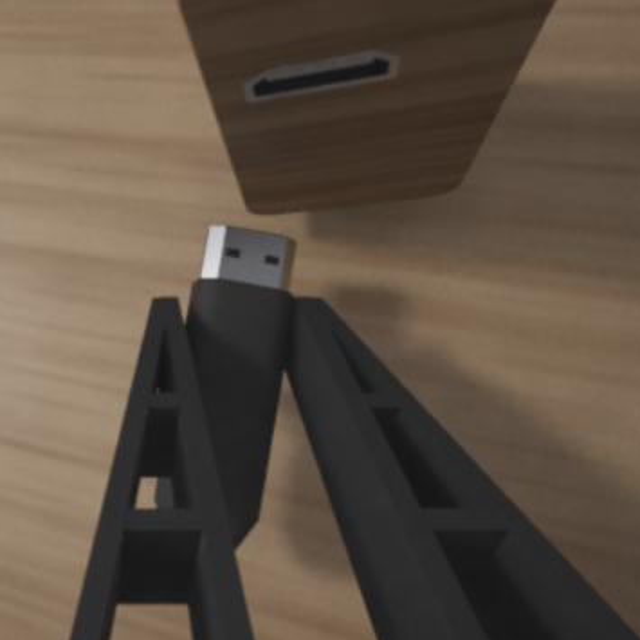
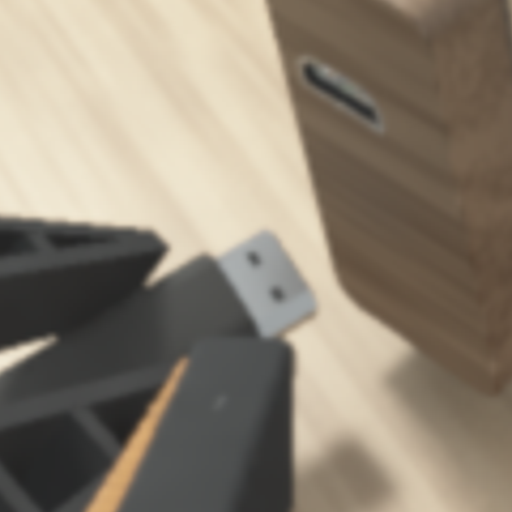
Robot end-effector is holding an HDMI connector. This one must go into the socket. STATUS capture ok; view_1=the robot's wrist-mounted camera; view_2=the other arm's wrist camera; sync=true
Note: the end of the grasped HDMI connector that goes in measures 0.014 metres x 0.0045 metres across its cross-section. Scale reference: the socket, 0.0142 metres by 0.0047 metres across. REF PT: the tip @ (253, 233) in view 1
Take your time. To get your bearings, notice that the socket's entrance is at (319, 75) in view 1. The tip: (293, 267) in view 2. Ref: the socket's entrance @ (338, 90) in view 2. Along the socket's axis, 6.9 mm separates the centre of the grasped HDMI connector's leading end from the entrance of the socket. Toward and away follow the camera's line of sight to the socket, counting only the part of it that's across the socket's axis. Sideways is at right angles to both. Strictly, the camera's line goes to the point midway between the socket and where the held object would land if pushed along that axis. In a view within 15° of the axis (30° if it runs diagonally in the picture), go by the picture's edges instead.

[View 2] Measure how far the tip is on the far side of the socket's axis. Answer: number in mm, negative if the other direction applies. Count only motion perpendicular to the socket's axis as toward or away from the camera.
31.9
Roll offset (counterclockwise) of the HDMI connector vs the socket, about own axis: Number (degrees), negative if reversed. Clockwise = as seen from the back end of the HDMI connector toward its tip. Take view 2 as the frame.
-20
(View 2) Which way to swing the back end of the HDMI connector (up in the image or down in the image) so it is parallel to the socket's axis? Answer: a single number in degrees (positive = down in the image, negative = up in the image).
9
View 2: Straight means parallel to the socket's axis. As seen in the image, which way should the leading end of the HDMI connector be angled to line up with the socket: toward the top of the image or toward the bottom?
top
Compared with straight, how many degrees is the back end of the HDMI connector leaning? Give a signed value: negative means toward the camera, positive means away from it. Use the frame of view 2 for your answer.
+8°
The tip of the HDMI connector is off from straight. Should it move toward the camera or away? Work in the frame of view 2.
away
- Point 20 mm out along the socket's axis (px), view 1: (328, 251)
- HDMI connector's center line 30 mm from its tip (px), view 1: (221, 419)
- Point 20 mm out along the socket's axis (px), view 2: (216, 185)
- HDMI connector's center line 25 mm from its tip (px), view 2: (127, 367)
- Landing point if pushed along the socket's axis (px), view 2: (330, 236)
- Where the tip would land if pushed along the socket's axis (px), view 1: (251, 192)
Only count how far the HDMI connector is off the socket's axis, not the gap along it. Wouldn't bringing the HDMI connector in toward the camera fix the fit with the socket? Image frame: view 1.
Yes
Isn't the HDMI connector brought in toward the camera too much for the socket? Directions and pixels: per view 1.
No
